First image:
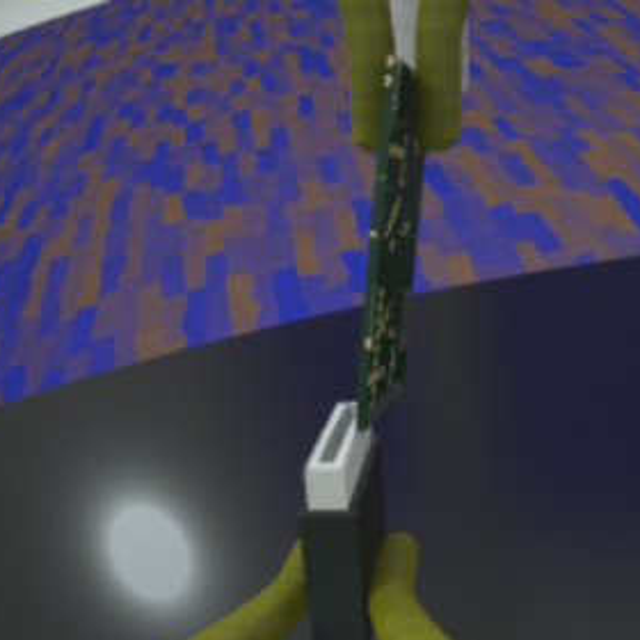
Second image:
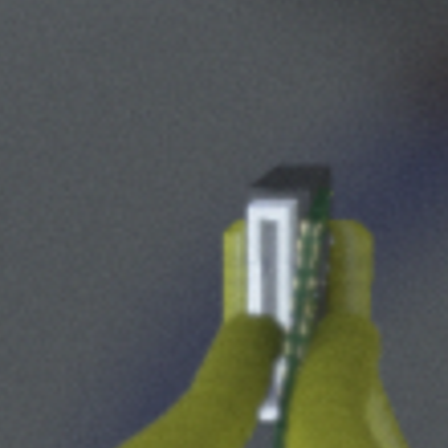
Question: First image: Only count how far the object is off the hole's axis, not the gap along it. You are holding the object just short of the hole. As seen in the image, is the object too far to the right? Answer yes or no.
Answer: Yes

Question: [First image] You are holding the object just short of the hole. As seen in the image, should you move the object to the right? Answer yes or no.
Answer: No

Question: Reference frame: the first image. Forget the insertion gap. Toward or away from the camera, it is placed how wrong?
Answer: Too far away from the camera

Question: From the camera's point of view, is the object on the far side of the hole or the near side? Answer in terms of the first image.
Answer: The far side

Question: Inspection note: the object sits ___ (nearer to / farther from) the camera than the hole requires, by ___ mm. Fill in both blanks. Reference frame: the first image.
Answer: Farther from, 4.0 mm

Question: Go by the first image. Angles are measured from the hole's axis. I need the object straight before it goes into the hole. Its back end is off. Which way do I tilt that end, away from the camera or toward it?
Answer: Toward the camera.

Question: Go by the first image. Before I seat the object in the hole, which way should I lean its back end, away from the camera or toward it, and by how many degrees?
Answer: Toward the camera, by 4 degrees.

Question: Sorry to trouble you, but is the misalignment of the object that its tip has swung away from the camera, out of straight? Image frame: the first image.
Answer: No

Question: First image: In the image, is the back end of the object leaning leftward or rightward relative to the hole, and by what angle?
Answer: Rightward, 7°

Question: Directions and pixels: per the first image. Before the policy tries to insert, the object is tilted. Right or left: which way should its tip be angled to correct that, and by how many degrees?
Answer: Right, 7 degrees

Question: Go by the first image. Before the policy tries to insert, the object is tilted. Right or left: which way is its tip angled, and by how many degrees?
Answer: Left, 7 degrees
